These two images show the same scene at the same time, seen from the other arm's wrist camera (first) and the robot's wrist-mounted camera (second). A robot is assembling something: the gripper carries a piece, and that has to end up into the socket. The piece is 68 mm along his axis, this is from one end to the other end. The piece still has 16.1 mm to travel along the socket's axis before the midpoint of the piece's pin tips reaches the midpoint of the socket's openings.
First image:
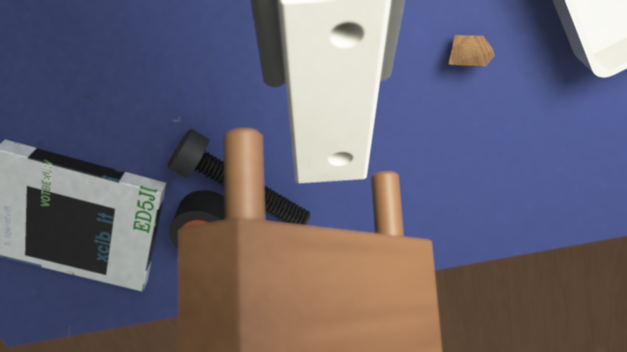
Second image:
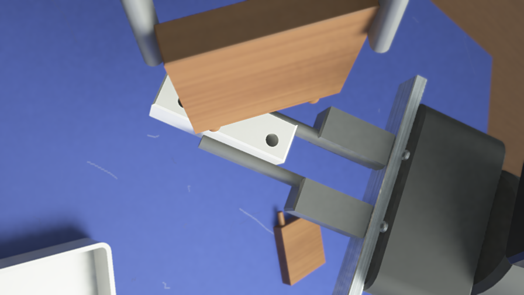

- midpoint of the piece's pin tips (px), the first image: (325, 156)
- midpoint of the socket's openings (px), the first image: (343, 106)
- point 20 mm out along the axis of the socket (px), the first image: (354, 198)
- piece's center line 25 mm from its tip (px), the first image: (334, 312)
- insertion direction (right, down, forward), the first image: [-0.07, -0.87, 0.49]
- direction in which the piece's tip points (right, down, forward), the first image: [-0.05, -0.98, 0.21]
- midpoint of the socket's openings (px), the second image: (229, 121)
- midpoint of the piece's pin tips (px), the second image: (263, 111)
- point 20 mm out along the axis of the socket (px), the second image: (241, 111)
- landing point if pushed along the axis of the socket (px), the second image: (252, 119)
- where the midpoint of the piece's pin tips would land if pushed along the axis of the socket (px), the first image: (318, 80)

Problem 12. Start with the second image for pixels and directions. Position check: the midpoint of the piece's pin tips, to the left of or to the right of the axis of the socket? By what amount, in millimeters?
right, 9 mm

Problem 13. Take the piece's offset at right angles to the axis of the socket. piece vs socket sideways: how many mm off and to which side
9 mm, right

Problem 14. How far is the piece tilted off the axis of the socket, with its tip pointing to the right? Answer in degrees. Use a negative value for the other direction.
+15.6

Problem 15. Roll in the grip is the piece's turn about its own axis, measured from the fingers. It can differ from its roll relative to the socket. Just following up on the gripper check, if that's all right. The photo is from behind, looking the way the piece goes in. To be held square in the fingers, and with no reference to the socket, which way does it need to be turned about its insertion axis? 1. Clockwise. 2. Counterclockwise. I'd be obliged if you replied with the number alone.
1

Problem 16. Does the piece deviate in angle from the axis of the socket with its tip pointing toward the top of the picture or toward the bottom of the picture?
down

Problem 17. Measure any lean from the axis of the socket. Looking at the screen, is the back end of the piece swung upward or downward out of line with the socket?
upward

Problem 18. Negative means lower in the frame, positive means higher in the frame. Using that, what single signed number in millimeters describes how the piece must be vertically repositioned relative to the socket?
-1 mm

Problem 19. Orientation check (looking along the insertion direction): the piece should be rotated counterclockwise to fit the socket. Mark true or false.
False

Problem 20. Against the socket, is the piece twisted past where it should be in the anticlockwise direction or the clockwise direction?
anticlockwise

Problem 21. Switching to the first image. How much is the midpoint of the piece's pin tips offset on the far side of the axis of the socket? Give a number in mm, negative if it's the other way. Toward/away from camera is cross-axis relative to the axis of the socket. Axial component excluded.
-9

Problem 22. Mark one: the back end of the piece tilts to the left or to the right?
left
